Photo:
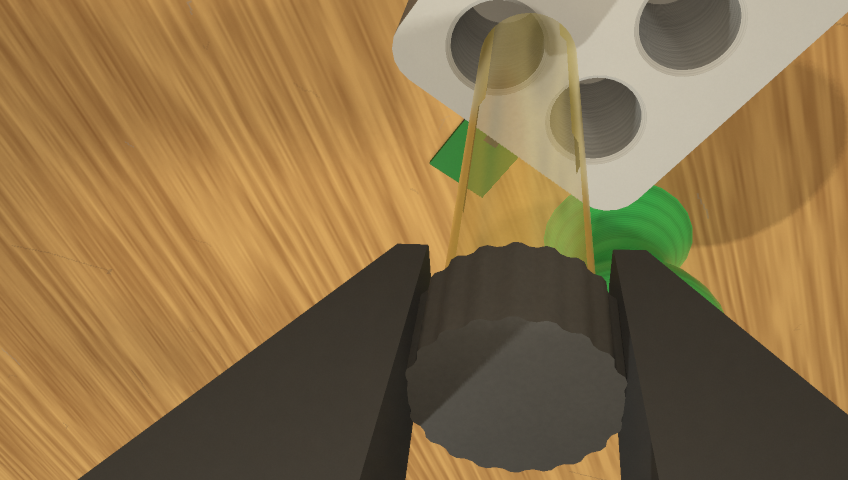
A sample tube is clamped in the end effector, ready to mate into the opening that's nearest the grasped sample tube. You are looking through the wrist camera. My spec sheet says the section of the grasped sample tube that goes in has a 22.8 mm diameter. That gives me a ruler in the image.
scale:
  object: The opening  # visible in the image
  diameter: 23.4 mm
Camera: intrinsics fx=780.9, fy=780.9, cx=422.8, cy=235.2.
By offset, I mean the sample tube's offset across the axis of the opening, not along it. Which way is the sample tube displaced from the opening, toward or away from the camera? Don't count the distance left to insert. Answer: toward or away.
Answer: toward
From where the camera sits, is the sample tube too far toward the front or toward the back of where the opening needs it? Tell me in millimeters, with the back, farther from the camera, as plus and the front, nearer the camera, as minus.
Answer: -2 mm
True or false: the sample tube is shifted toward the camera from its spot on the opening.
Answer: True
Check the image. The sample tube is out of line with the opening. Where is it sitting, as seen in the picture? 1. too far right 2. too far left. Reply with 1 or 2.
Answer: 1
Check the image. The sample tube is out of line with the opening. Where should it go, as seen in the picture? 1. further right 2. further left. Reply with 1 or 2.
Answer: 2
